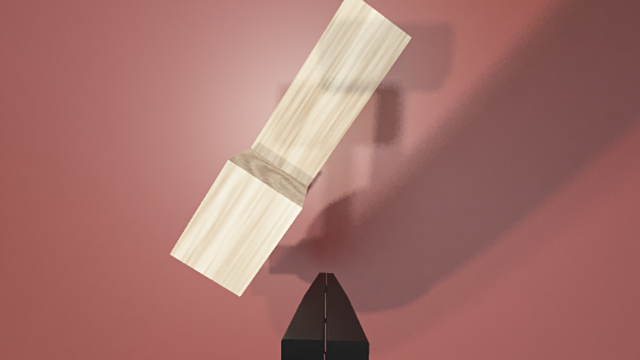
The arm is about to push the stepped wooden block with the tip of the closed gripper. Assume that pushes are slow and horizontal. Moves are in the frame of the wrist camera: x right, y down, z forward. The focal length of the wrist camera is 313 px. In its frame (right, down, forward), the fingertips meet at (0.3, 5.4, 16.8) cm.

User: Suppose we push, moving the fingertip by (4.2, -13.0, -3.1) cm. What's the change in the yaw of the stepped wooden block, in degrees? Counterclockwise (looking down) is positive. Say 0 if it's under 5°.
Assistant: 0
